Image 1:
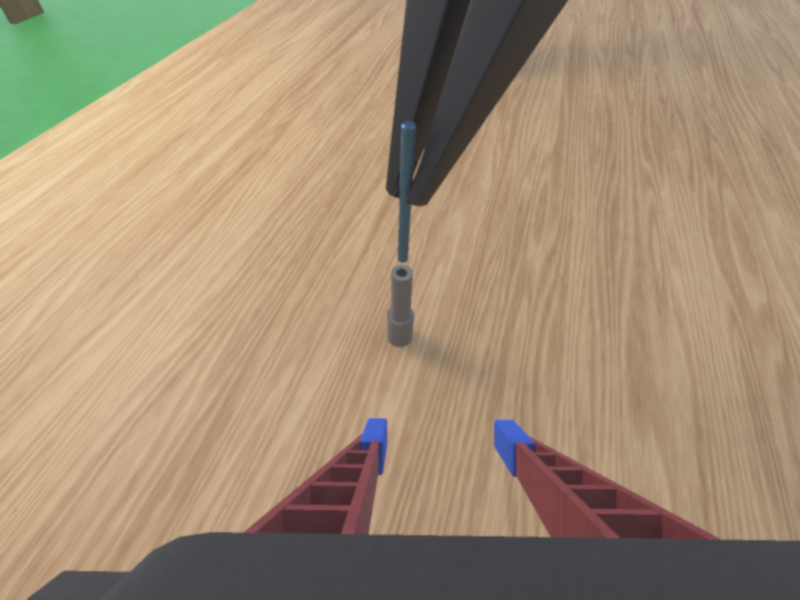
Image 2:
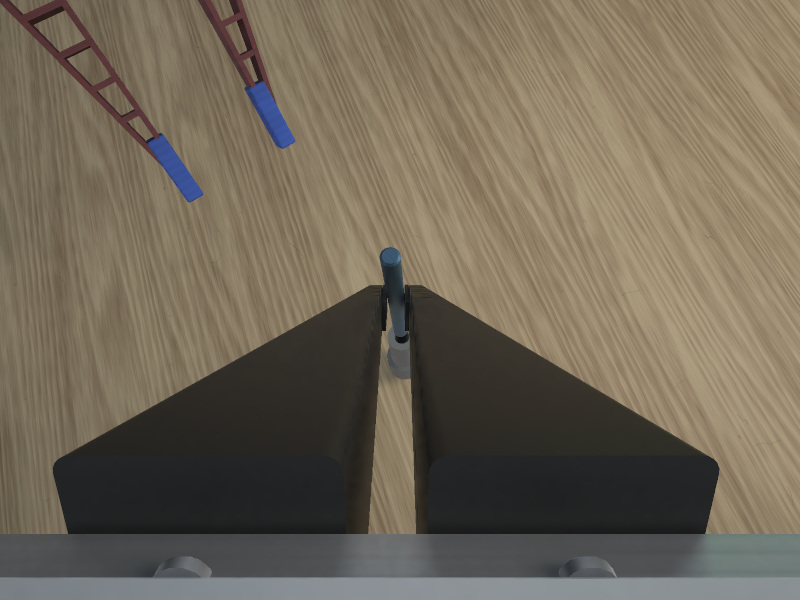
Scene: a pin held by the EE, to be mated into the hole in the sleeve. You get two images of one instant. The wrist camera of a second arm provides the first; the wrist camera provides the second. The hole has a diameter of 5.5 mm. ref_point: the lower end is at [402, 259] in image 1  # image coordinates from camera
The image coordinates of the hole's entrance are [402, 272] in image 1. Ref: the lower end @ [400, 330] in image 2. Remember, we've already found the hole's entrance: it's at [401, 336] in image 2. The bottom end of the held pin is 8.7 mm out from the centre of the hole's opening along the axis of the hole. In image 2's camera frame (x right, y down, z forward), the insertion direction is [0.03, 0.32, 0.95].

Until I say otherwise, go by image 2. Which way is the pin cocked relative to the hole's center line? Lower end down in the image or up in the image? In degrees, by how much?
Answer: 0°
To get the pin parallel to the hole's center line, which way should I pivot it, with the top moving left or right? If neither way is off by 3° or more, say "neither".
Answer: neither
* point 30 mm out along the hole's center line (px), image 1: [403, 225]
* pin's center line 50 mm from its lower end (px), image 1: [406, 168]
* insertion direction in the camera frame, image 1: [-0.02, 0.65, 0.76]
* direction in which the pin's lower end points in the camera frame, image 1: [-0.03, 0.64, 0.77]
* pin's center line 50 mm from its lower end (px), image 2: [393, 282]
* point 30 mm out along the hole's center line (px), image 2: [399, 313]
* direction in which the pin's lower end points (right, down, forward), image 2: [0.04, 0.32, 0.95]
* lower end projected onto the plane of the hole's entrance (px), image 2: [401, 336]
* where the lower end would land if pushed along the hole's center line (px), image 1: [402, 272]
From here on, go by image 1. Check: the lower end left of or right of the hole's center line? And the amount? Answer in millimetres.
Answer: right, 0.1 mm
